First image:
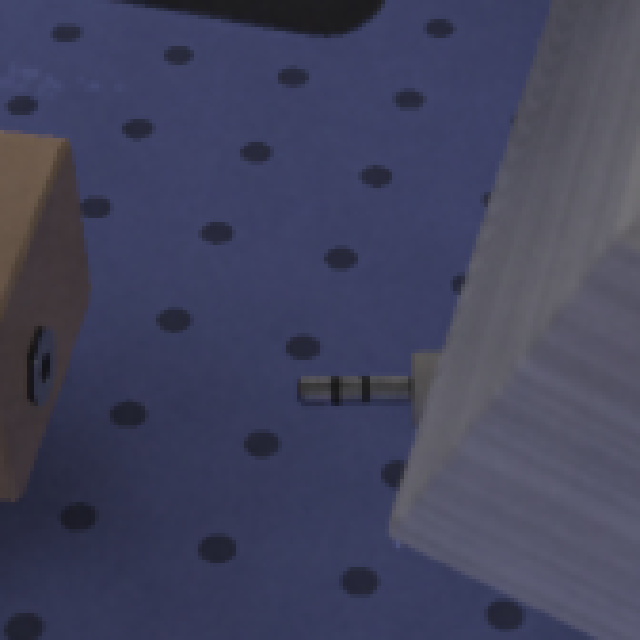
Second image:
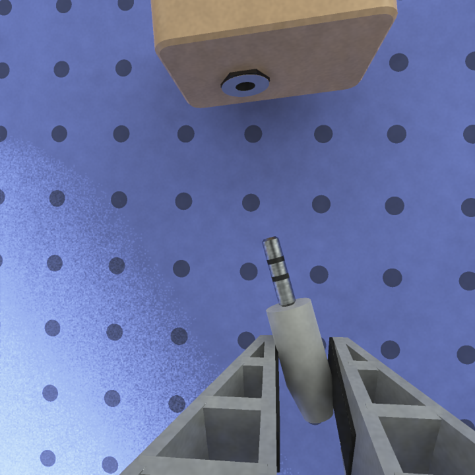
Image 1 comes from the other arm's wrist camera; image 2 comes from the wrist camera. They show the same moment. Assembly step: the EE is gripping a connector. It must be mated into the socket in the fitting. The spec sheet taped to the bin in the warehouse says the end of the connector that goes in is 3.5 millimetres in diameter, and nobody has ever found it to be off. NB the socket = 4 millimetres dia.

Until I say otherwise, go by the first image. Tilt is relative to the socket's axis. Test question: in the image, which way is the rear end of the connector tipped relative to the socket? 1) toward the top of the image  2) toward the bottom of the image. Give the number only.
1

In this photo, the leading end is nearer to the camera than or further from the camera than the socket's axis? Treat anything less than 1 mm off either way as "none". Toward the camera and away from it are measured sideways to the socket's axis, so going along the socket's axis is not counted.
Further

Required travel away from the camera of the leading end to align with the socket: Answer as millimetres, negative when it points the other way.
-2

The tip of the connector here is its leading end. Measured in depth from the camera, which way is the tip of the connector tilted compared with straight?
Toward the camera

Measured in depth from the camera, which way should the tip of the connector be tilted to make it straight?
Away from the camera

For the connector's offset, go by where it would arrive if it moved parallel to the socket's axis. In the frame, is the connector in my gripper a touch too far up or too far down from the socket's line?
up

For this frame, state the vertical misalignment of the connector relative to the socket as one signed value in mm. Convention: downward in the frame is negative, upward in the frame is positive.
+1 mm
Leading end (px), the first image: (297, 391)
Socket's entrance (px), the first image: (44, 367)
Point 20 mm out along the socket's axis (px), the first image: (206, 387)
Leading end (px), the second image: (269, 237)
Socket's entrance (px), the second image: (245, 86)
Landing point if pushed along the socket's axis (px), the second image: (255, 86)
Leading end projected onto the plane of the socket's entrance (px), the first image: (50, 360)
